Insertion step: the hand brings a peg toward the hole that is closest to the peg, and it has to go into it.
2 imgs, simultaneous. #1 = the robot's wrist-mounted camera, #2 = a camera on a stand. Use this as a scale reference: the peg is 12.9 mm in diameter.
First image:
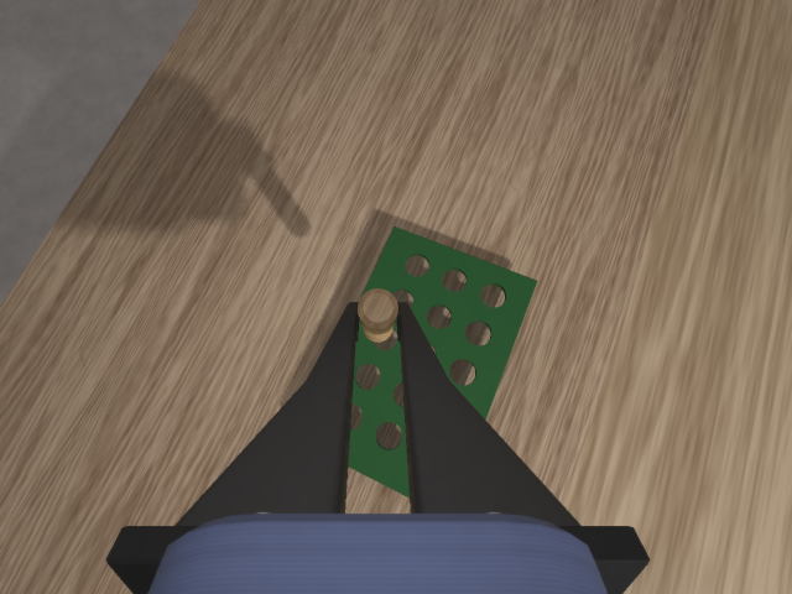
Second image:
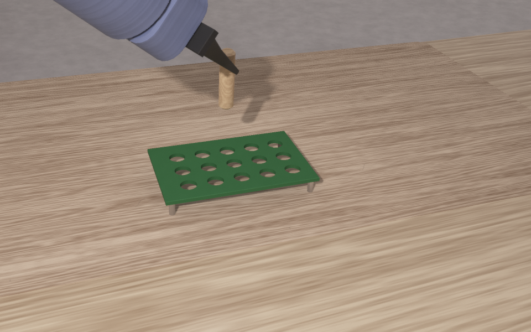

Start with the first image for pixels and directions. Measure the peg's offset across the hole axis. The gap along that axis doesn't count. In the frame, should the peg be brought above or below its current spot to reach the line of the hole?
Above
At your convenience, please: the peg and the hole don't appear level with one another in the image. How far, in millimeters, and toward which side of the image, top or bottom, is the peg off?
Toward the bottom, 2 mm
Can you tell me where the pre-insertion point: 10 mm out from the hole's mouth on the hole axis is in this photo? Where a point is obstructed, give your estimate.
(383, 335)
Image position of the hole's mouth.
(384, 337)
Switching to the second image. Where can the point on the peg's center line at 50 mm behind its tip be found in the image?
(227, 53)
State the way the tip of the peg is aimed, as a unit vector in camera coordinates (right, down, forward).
[-0.06, 0.80, 0.60]
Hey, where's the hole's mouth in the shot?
(227, 150)
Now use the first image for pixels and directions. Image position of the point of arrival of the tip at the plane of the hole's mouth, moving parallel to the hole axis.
(385, 340)
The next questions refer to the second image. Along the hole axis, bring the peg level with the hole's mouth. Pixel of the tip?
(226, 151)
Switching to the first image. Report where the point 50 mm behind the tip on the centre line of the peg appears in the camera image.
(377, 309)
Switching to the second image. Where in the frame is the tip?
(226, 106)
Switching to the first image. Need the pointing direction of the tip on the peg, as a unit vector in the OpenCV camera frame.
[0.00, 0.21, 0.98]
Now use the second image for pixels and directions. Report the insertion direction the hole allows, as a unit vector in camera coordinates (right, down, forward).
[-0.03, 0.85, 0.52]
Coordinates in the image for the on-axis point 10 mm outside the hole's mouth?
(227, 140)
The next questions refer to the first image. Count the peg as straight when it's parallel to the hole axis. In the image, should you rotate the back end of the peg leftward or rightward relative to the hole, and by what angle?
Leftward, 5°
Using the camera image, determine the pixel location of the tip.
(377, 327)
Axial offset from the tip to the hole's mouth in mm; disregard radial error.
44 mm
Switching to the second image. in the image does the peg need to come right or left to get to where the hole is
right
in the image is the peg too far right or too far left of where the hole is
too far left
